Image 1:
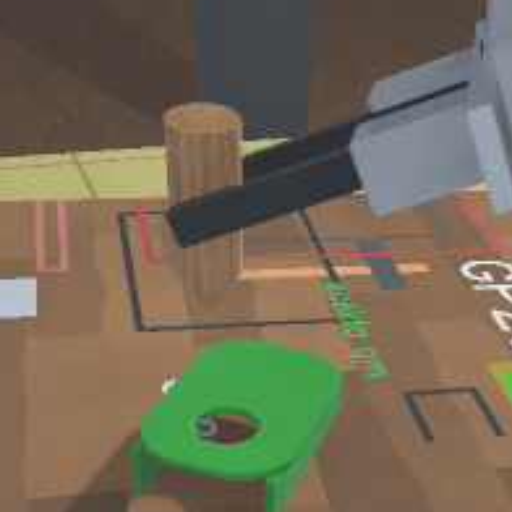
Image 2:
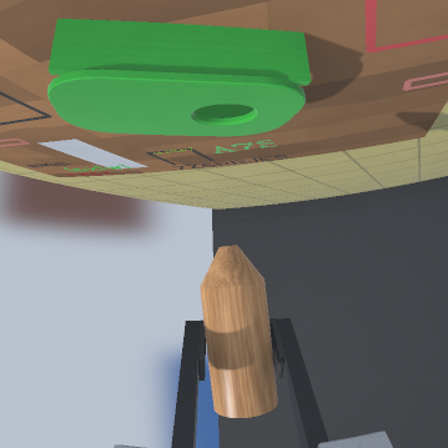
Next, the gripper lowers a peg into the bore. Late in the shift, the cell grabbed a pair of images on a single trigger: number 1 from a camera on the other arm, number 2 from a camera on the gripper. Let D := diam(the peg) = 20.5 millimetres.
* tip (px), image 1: (209, 304)
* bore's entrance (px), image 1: (225, 424)
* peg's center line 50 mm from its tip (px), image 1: (203, 142)
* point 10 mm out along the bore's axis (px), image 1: (225, 398)
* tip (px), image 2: (228, 246)
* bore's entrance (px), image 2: (224, 115)
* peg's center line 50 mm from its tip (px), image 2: (244, 388)
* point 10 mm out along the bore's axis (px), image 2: (225, 144)
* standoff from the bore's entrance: 42.9 mm
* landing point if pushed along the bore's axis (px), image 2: (223, 120)
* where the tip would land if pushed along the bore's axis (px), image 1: (211, 422)
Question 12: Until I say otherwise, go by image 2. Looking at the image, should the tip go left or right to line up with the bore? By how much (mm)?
right, 0.3 mm
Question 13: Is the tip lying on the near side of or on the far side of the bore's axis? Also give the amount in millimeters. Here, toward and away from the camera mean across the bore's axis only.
far side, 4.8 mm
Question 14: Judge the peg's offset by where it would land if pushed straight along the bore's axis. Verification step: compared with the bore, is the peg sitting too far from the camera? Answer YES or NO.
YES
